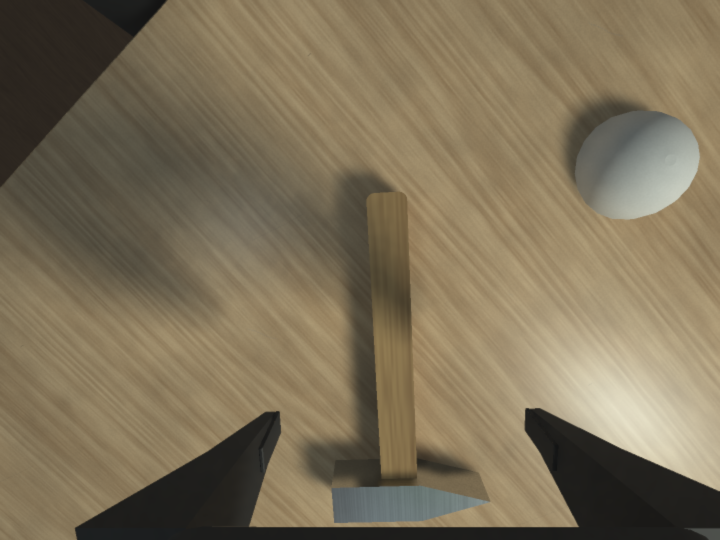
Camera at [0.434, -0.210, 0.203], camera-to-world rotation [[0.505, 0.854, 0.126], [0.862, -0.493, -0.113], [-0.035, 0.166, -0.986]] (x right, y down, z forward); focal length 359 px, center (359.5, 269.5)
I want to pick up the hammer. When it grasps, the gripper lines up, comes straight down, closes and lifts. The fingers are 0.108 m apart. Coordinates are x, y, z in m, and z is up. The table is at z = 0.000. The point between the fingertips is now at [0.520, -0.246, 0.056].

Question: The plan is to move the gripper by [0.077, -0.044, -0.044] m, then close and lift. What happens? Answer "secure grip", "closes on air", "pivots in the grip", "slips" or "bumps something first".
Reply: slips
